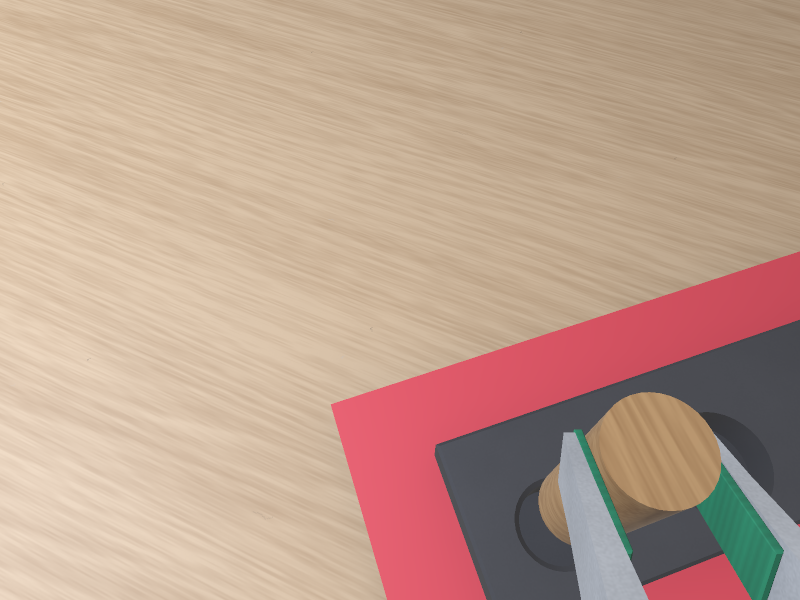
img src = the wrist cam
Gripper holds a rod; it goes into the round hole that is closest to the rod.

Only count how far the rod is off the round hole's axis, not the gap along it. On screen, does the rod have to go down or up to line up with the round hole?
Down
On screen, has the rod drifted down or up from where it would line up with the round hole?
Up
